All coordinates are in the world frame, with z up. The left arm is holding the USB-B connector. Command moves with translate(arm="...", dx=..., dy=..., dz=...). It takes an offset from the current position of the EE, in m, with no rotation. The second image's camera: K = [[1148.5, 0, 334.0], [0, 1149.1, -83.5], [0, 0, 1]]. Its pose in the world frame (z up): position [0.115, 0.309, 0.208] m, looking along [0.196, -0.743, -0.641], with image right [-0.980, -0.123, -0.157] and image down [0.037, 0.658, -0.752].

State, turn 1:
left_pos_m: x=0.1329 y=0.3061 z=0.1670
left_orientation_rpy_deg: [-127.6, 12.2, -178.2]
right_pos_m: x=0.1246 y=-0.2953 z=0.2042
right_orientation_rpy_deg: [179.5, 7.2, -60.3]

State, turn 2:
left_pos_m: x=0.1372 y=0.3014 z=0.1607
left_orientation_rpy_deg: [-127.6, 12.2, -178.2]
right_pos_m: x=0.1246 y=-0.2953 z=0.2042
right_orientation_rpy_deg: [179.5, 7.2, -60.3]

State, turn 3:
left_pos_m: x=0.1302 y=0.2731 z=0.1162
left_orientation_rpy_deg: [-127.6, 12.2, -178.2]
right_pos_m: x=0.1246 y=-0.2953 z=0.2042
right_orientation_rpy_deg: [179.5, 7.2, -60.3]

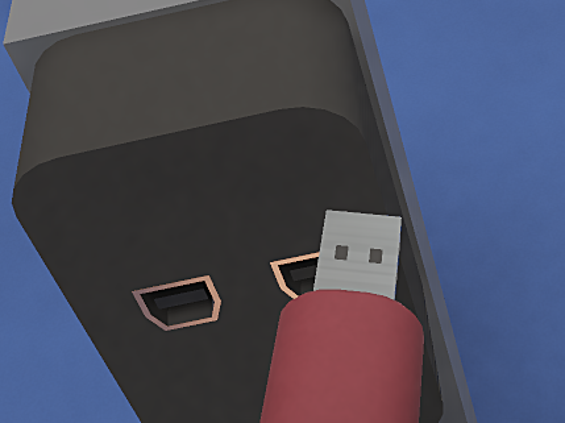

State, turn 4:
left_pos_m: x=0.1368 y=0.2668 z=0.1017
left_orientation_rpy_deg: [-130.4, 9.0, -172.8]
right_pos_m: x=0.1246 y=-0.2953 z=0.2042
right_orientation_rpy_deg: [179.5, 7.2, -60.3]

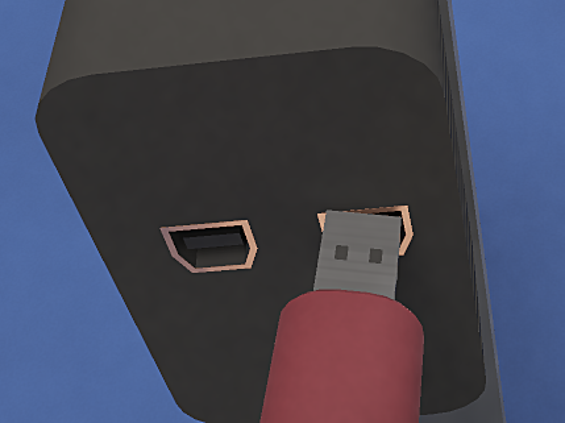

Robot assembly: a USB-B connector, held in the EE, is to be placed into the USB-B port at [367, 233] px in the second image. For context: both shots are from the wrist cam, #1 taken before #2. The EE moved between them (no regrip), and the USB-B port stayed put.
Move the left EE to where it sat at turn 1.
translate(arm="left", dx=-0.0039, dy=0.0393, dz=0.0653)

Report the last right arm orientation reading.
[179.5, 7.2, -60.3]
